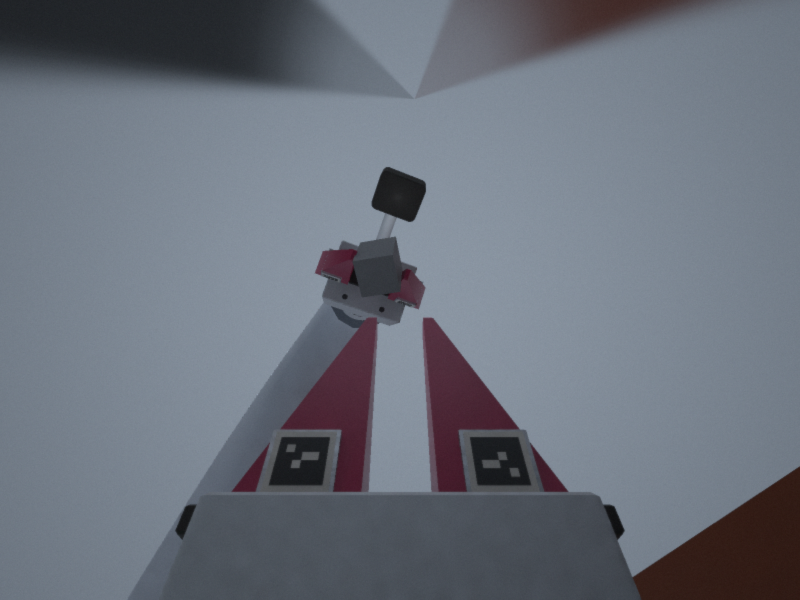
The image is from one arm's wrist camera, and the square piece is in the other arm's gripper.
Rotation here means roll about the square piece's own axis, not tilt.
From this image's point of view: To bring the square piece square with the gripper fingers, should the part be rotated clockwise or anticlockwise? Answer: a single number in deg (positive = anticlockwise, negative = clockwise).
-31
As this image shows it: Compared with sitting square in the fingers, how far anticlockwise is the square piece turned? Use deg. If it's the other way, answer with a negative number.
31
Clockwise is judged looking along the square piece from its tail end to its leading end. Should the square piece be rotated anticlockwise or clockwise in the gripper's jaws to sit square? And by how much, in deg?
Anticlockwise, 31°
